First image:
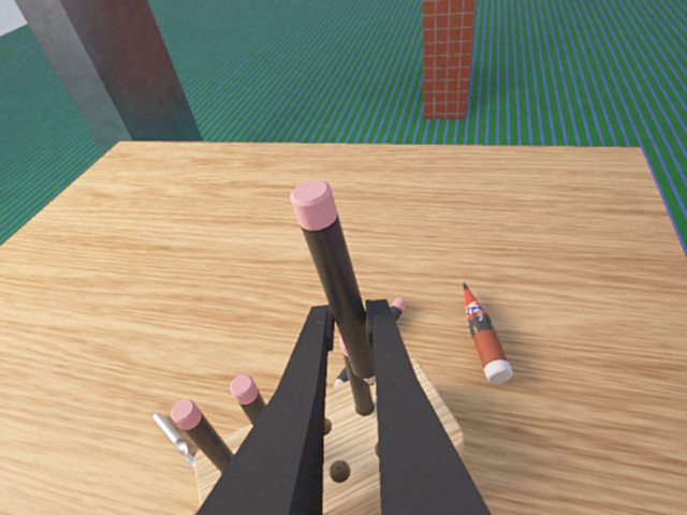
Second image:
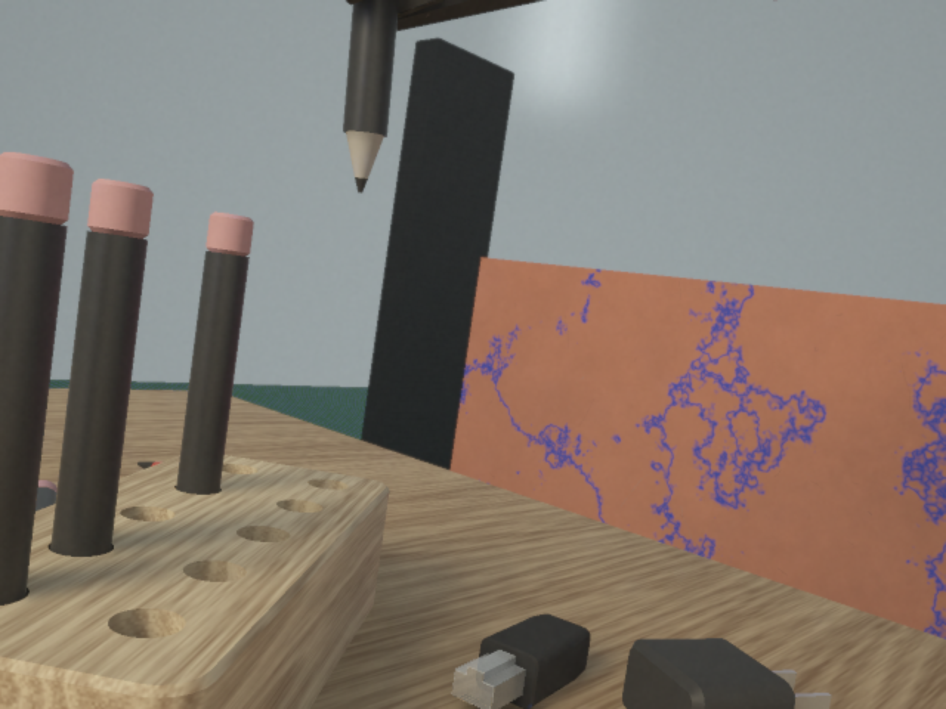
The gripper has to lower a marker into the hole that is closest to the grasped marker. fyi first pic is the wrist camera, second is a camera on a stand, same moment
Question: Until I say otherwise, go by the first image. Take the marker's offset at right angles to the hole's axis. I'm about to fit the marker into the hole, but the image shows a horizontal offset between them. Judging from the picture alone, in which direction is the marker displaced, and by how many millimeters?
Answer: Left, 1.2 mm.
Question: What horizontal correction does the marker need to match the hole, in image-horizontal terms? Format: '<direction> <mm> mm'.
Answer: right 1.2 mm
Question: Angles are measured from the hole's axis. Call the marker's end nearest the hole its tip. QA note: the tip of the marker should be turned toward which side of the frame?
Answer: Left
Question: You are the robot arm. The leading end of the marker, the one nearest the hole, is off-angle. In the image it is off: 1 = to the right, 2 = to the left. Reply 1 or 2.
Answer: 1
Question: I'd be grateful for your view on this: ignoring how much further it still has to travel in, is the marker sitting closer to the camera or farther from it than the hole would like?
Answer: closer
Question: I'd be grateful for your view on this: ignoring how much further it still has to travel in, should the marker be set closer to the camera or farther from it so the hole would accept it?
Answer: farther
